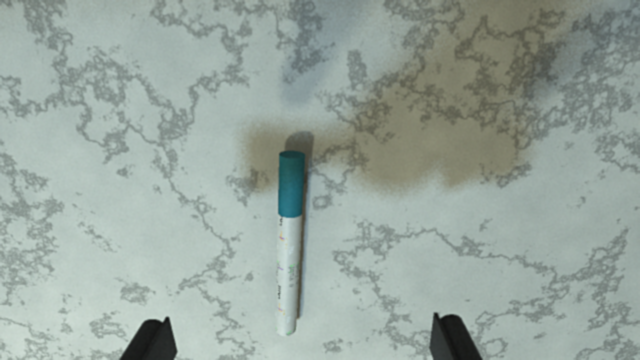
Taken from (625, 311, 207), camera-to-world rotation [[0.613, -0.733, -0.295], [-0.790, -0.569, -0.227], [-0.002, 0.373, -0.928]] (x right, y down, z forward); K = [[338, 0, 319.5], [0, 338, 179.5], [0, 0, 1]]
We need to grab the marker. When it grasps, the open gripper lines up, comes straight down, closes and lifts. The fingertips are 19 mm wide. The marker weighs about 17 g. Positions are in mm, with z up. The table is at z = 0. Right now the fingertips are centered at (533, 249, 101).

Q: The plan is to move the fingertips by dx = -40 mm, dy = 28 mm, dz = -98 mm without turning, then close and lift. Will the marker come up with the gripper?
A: Yes.

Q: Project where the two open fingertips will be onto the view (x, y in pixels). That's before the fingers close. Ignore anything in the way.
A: (166, 239) and (318, 236)
